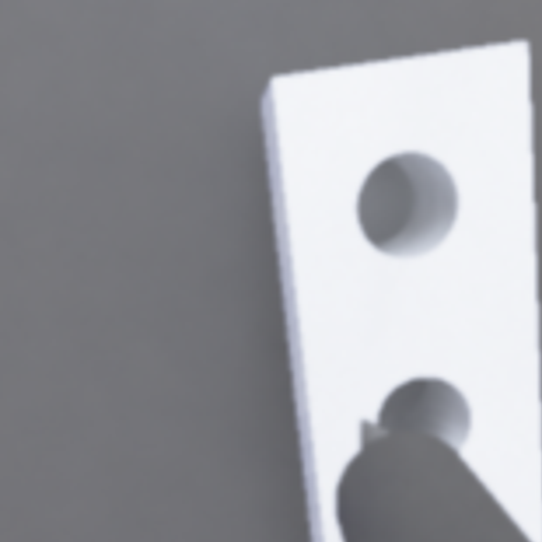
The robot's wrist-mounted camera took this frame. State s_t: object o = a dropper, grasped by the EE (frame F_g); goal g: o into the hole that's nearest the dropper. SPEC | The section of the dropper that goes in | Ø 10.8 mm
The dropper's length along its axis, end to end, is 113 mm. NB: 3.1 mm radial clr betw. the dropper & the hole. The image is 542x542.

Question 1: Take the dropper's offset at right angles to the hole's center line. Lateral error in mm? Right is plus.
-11.9 mm
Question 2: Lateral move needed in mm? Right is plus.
11.9 mm
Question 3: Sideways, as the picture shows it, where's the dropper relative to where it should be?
Too far left
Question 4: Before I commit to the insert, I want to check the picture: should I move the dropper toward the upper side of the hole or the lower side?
Move it toward the lower side in the picture.
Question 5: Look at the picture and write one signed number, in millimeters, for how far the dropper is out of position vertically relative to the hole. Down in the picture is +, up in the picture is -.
-2.4 mm
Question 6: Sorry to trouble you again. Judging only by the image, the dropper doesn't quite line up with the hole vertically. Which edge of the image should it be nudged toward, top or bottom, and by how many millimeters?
Bottom, 2.4 mm
